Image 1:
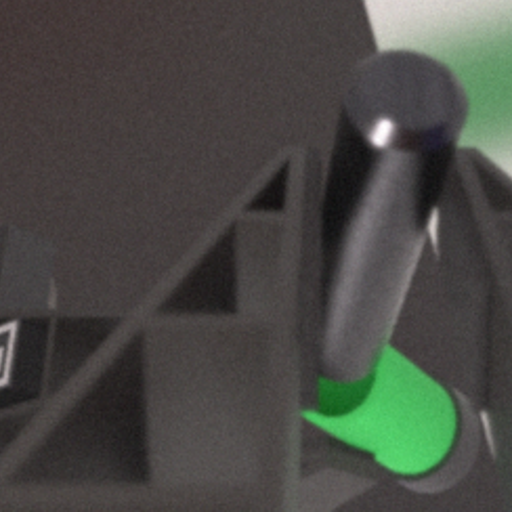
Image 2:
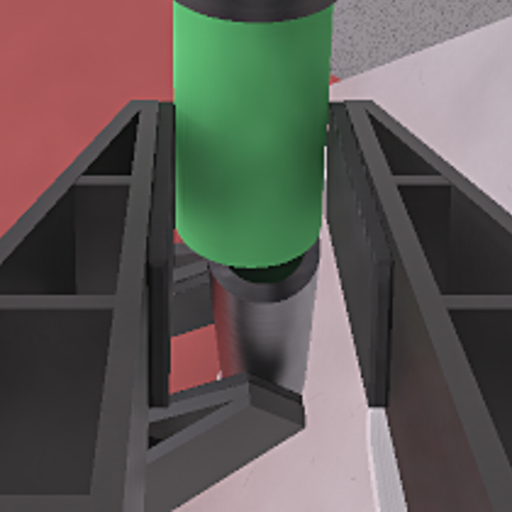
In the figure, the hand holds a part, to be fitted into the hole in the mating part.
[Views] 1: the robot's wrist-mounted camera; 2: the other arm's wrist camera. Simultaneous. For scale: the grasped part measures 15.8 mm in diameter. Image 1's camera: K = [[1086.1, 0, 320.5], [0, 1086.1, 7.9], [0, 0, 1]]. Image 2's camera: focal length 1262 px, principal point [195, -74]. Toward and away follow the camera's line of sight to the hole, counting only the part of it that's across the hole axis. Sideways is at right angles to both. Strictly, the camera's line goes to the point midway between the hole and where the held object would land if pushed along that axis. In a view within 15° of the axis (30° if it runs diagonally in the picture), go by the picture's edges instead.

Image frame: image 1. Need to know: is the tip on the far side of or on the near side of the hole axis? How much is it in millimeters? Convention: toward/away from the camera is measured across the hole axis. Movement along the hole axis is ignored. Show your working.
Image 1: tip at [339, 343], hole at [336, 372]
Image 2: tip at [263, 241], hole at [248, 218]
Let g be the gap along the axis, d the offset away from image 1's camera, and s the offset downward in image 1
s ≈ -4.4 mm
In image 1 it looks 2.2 mm out along the axis: 0.51 g + 0.86 d + 0.02 s = 2.2
In image 2 it looks 3.0 mm out along the axis: 0.78 g + 0.45 d + 0.43 s = 3.0
Solving: g = 7.2 mm, d = -1.6 mm
Answer: 1.6 mm to the near side
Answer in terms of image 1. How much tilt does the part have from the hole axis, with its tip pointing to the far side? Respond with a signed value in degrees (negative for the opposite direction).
24
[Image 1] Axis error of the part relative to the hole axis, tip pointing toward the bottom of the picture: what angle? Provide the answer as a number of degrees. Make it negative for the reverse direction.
22
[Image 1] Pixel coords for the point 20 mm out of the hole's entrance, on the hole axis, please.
[285, 336]
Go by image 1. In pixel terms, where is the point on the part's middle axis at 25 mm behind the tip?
[357, 278]
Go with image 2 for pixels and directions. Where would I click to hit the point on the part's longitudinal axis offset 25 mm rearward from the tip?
[263, 295]
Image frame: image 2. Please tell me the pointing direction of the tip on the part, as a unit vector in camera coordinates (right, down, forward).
[-0.05, -0.54, -0.84]
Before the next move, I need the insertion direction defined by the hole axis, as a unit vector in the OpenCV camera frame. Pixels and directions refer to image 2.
[0.00, -0.90, -0.43]
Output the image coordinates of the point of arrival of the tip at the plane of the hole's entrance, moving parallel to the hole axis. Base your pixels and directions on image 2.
[264, 198]
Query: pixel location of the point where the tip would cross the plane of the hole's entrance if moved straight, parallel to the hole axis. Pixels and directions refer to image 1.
[356, 355]
